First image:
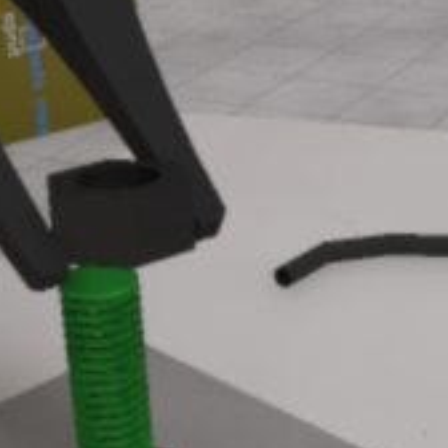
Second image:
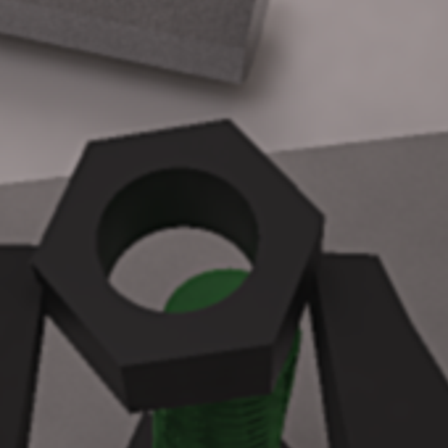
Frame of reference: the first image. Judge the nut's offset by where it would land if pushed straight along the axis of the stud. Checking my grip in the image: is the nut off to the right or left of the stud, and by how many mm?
Right, 5.2 mm
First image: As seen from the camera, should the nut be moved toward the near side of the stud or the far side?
near
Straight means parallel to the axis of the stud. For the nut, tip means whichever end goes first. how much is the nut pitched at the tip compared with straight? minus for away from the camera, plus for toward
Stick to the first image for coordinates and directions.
+6°
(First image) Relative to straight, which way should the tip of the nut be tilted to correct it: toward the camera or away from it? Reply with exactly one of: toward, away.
away
